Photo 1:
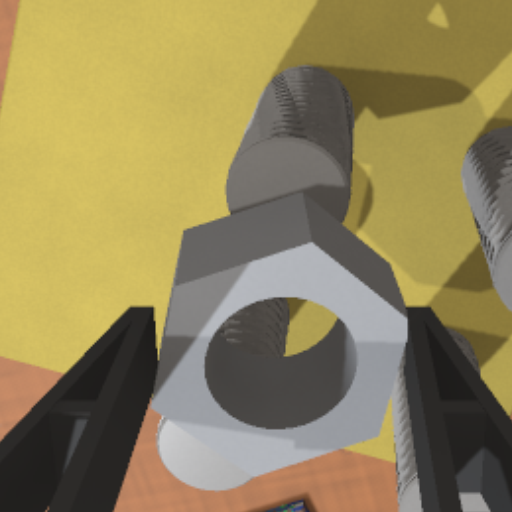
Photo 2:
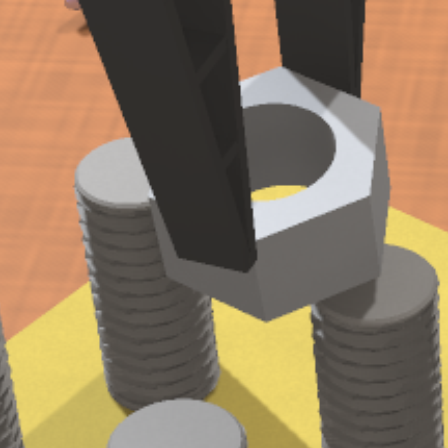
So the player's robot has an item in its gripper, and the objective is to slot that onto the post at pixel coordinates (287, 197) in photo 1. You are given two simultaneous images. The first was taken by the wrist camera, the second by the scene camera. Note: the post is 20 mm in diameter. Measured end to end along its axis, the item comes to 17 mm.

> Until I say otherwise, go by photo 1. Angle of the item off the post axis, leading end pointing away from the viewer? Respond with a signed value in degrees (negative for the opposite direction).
1.9

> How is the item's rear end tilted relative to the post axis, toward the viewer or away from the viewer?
toward

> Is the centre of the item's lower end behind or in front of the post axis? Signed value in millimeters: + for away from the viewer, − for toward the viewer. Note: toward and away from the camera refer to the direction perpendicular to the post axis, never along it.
15.6

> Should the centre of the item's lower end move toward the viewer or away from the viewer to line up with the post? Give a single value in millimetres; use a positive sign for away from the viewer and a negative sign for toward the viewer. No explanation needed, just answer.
-15.6
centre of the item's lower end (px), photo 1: (276,299)
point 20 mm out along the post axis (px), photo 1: (273,258)
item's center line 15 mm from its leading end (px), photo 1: (280,356)
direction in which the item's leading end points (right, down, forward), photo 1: [-0.11, -0.29, 0.95]
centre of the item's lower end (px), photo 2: (280,233)
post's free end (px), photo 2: (373,280)
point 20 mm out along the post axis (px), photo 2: (366,172)
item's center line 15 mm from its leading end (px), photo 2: (267,161)
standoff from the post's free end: 3.9 mm
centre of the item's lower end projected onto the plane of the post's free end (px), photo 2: (282,253)
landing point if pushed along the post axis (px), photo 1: (278,287)

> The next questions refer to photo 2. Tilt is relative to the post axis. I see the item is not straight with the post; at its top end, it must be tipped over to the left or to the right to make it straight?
It must be tipped to the right.

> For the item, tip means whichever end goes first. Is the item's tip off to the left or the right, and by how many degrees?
The right, 3.4°

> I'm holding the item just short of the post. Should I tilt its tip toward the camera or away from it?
Toward the camera.
